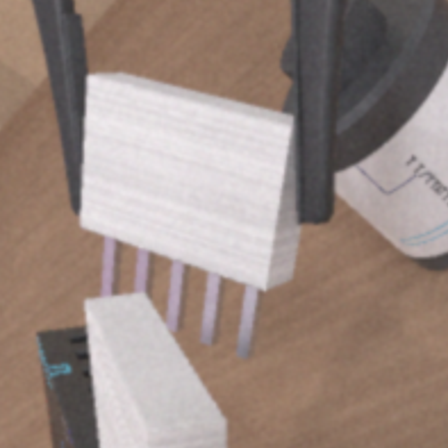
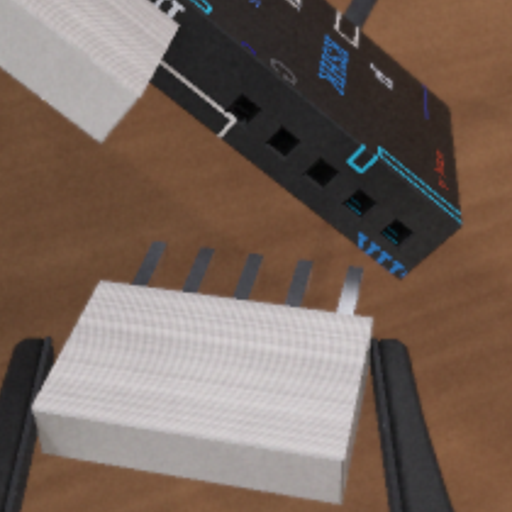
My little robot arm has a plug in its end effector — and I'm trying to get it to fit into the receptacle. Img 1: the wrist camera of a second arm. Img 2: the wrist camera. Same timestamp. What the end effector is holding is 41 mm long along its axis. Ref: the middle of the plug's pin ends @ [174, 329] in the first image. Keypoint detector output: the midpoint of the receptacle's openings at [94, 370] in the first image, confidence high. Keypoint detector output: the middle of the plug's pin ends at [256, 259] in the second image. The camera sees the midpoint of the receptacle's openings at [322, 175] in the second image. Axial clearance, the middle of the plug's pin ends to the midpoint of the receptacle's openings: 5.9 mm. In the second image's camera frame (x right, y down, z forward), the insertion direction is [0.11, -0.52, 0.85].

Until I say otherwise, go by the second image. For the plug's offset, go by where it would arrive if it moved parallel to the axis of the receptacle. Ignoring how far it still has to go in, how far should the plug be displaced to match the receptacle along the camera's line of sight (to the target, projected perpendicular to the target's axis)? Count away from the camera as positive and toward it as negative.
-14.1 mm
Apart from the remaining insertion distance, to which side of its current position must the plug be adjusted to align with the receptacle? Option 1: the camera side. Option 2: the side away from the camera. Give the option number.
1
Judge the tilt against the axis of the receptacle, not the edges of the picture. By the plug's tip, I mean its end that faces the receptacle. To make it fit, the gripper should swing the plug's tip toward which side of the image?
Left
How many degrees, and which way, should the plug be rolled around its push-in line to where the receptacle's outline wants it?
39.4° clockwise.
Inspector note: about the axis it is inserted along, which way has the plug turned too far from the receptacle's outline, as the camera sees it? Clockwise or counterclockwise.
counterclockwise
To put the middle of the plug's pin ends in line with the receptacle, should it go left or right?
Right
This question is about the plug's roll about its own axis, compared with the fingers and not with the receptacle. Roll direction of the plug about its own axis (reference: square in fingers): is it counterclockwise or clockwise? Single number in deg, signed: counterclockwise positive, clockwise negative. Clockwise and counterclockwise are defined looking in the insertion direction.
1.8
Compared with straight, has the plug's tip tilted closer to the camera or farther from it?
Closer to the camera.
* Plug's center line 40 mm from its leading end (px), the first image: [199, 103]
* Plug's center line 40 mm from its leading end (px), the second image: [187, 450]
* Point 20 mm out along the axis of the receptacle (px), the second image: [312, 241]
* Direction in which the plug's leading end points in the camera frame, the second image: [0.22, -0.60, 0.77]
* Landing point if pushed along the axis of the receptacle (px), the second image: [261, 240]
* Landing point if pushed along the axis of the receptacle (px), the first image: [176, 357]
